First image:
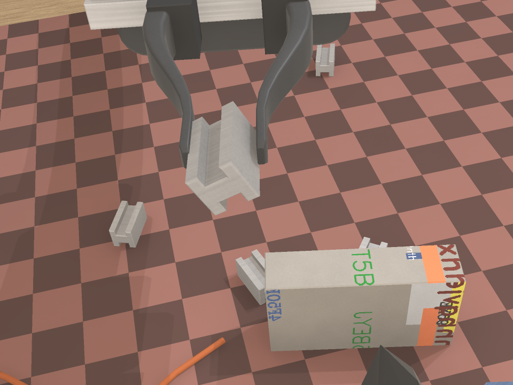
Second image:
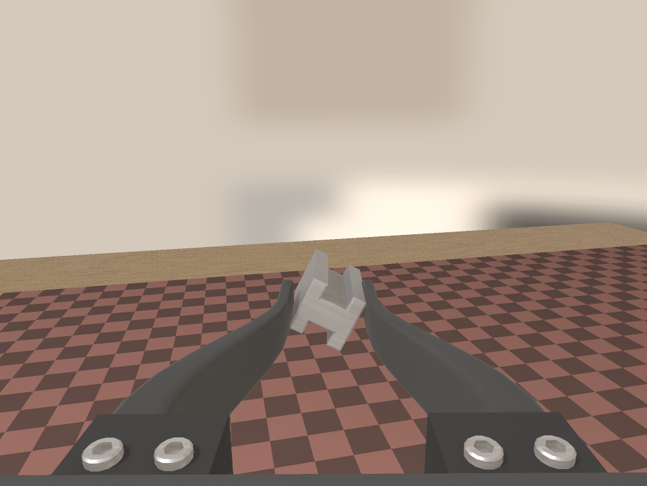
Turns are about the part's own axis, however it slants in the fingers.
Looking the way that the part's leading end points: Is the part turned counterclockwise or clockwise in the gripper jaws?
Clockwise
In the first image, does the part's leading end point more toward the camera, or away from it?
Toward
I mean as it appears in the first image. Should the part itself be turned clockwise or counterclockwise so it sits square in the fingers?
Clockwise
